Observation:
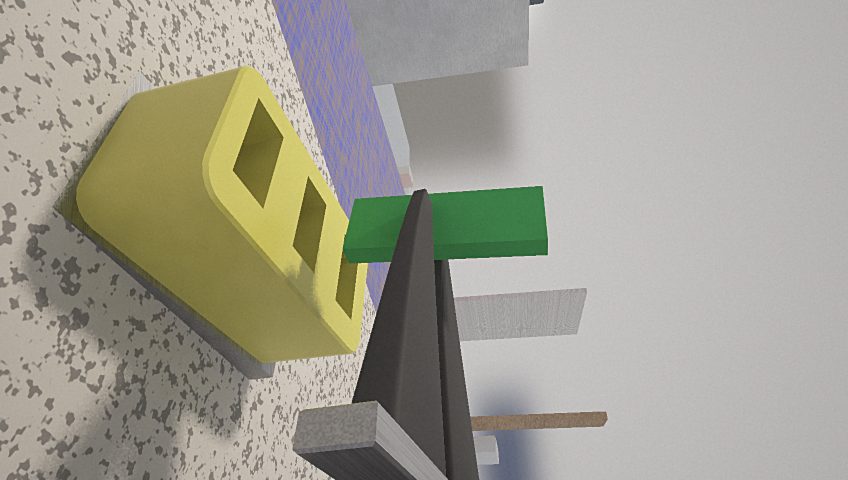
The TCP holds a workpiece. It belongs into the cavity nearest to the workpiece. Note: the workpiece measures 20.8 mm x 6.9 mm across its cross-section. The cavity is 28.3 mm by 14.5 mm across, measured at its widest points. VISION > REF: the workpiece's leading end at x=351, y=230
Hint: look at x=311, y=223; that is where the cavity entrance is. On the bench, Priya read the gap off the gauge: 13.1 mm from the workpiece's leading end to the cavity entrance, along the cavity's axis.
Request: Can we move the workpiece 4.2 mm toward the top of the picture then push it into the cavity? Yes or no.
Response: No. Tilt the workpiece's rear end 6 degrees toward the top of the picture, pivoting on its tip. Turn it 3 degrees anticlockwise, as seen from its rear end. Then make that move, and push it straight in.
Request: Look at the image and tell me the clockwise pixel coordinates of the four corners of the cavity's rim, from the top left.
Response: x=308, y=175, x=326, y=204, x=314, y=273, x=292, y=246
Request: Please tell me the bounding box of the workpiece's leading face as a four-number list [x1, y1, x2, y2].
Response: [342, 198, 360, 263]
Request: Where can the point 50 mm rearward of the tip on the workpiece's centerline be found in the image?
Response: x=515, y=221
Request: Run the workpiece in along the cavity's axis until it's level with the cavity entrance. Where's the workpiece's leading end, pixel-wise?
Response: x=313, y=236
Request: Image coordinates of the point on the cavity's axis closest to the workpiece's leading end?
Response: x=349, y=217
